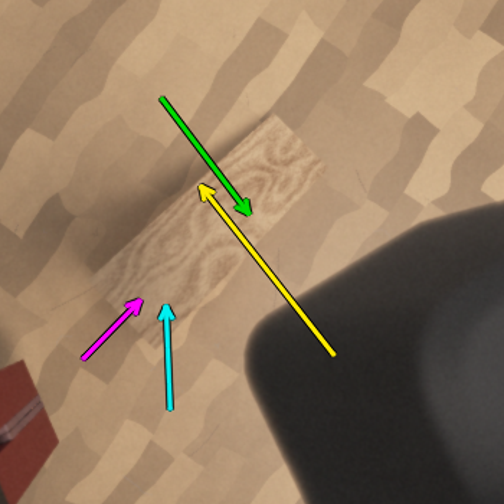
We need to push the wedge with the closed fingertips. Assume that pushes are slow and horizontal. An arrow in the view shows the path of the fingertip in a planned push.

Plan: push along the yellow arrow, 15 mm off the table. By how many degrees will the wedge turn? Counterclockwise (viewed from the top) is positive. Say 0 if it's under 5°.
52
